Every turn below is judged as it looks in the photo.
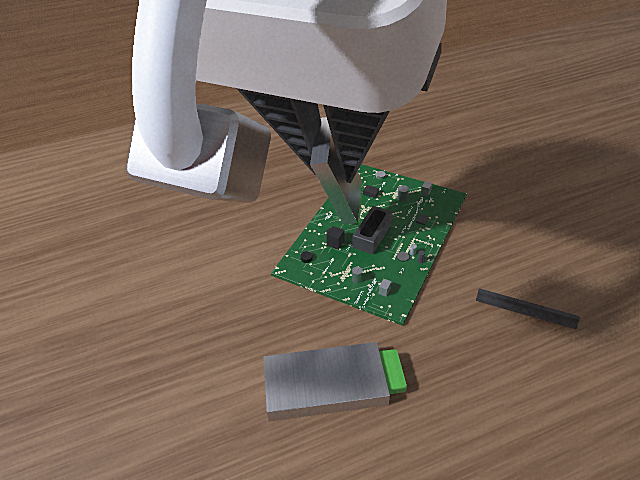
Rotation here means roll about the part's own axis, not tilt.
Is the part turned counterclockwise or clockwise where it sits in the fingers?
Counterclockwise
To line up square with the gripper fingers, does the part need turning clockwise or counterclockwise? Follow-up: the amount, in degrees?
Clockwise, 15°
